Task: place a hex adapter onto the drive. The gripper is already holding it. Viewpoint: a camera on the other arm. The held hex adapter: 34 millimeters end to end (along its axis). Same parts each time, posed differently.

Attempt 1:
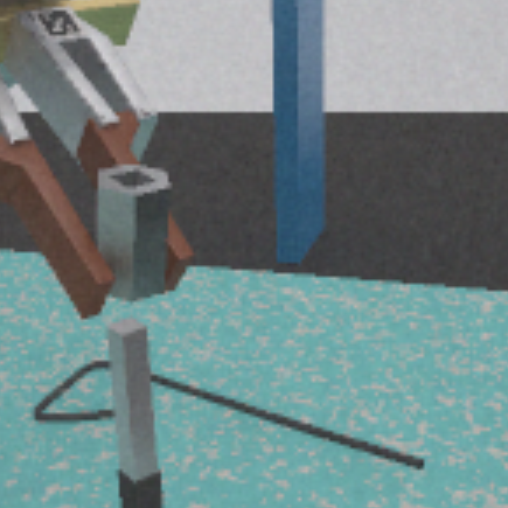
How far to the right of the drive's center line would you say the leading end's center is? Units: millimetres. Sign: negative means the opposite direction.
2.0
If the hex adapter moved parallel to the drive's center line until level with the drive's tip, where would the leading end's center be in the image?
(133, 328)
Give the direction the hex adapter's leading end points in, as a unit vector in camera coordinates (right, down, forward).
[-0.02, 0.89, 0.46]

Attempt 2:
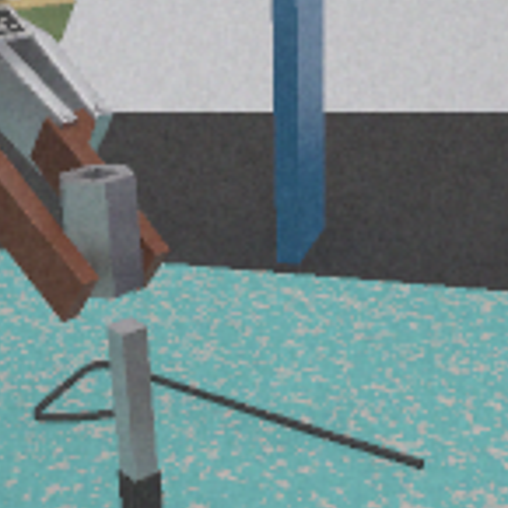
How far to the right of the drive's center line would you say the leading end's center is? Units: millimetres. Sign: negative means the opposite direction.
-4.9
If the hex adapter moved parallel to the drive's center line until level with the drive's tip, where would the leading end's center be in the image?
(111, 335)
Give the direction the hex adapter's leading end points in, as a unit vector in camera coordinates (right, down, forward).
[0.08, 0.94, 0.33]

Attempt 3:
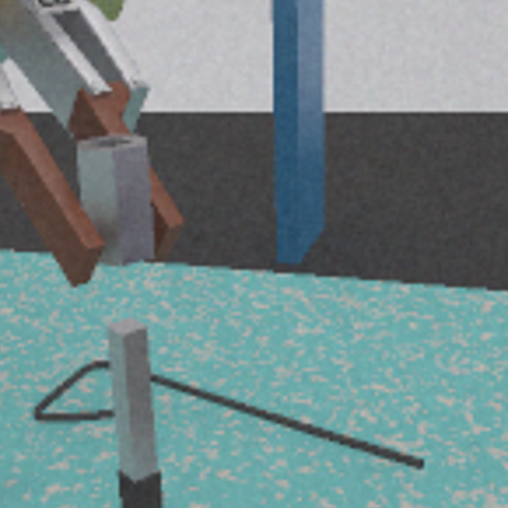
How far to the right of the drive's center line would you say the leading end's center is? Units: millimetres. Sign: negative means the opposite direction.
0.0
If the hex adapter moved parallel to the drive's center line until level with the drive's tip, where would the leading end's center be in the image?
(126, 326)
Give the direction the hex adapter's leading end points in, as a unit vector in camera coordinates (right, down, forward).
[0.08, 0.94, 0.33]
